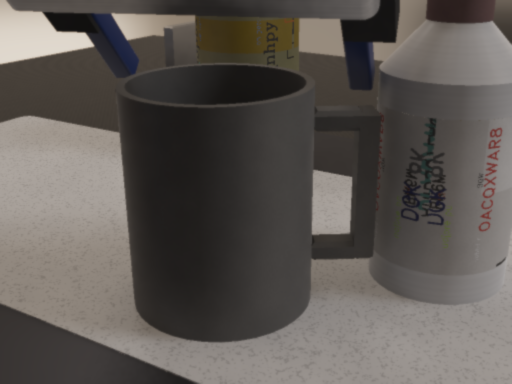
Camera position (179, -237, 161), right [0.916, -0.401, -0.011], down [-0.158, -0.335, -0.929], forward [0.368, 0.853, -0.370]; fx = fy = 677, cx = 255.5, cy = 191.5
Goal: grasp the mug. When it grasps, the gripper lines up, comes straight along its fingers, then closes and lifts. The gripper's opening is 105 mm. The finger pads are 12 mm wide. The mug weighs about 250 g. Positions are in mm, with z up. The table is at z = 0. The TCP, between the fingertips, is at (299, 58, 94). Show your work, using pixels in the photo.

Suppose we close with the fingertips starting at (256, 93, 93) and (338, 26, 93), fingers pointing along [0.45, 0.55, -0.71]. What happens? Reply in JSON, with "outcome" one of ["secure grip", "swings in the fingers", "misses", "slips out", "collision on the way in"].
Open fingertips: (133, 71) and (345, 81)
Their height above the table: 93 mm
Way in: clear.
The fingers overlap it by 14 mm from their tips.
They meet a corner or a slope.
That's too steep for friction to hold.
Answer: {"outcome": "slips out"}
